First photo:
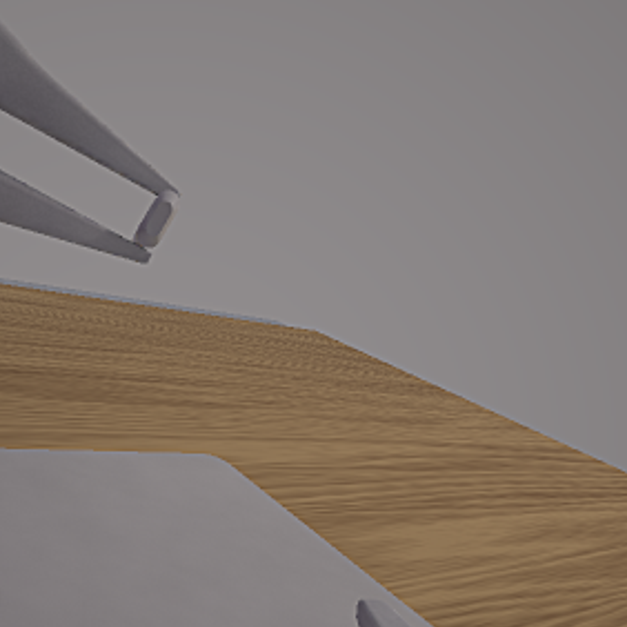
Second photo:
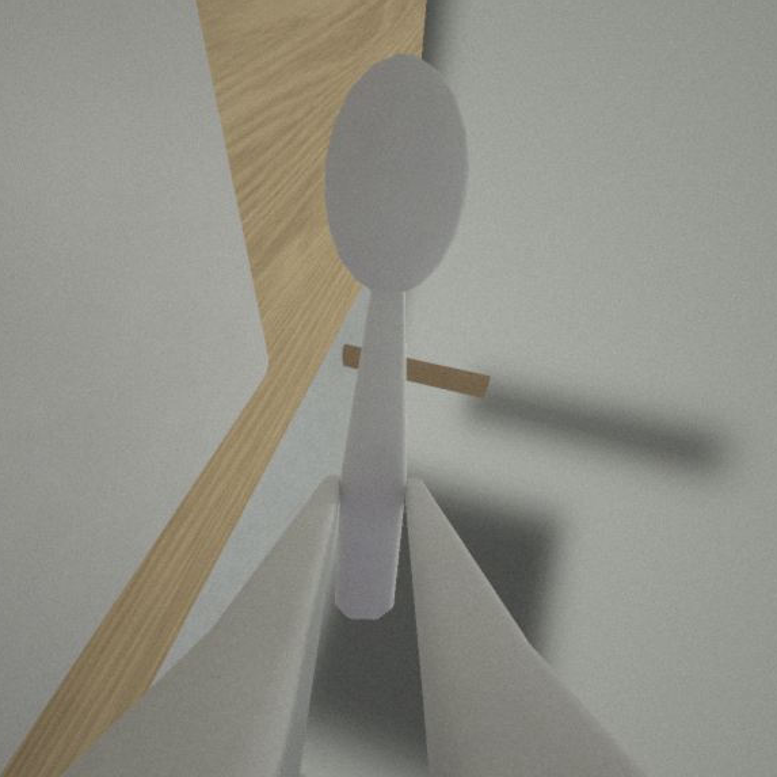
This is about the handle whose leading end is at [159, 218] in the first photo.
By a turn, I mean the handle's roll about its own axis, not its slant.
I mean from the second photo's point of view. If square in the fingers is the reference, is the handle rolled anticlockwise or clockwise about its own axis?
Anticlockwise
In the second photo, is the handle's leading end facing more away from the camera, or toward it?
Away
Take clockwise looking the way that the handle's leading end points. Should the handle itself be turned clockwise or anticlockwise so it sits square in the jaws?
Clockwise
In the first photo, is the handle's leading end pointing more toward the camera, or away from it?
Toward
